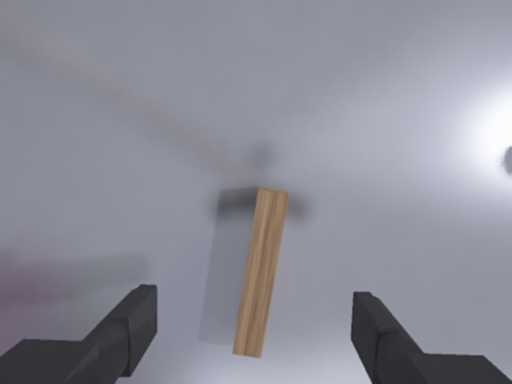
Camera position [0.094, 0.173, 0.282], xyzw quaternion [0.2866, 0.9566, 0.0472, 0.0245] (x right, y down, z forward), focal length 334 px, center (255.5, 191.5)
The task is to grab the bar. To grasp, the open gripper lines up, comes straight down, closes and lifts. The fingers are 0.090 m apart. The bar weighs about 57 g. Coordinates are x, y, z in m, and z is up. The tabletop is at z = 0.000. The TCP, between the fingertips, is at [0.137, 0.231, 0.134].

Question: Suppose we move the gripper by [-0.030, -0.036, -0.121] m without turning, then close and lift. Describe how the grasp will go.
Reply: It's held firmly, and lifts cleanly.
